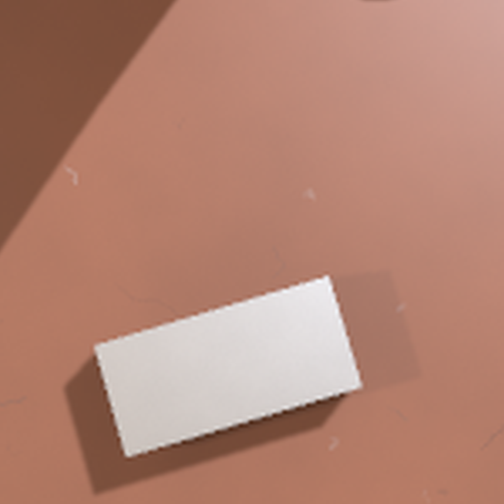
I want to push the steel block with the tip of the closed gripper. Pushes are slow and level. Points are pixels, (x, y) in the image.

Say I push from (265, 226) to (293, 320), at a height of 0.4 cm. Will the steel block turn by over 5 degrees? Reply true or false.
true
